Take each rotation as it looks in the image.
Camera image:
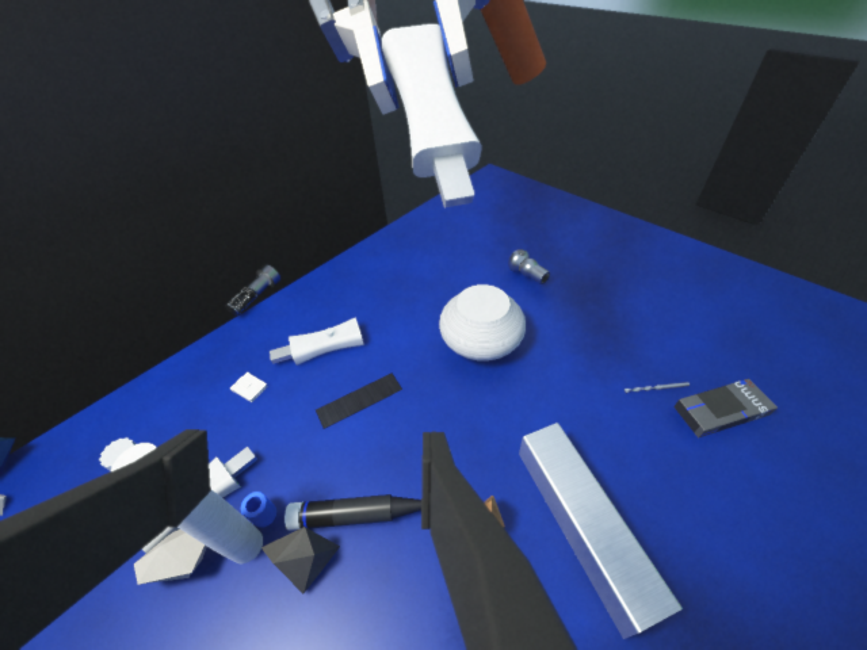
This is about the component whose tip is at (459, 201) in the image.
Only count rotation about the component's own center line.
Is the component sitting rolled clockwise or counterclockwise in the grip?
clockwise
